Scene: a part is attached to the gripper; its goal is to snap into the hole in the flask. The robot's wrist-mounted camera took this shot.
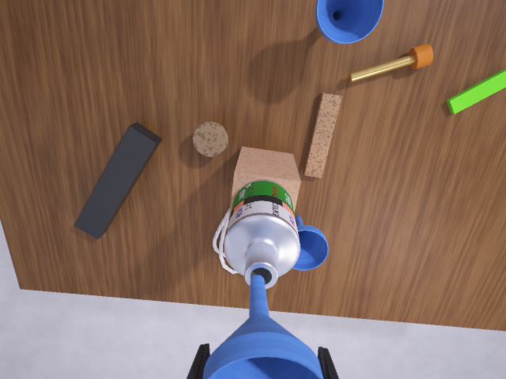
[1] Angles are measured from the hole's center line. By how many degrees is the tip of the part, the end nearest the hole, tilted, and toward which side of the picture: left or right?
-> 4° to the left
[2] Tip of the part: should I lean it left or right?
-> Right.
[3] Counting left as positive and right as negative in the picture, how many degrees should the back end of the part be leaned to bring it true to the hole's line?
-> 4°
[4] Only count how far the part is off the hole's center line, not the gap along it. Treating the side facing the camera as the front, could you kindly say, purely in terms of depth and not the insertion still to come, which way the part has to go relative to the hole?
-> Toward the front
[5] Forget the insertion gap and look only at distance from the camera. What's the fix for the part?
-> Move it toward the camera.
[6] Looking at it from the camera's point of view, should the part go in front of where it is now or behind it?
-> front
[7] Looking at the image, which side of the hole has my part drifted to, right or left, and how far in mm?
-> Left, 2.1 mm
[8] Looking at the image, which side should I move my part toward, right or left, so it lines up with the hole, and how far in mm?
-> Right, 2.1 mm
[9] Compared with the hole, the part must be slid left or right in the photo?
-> Right
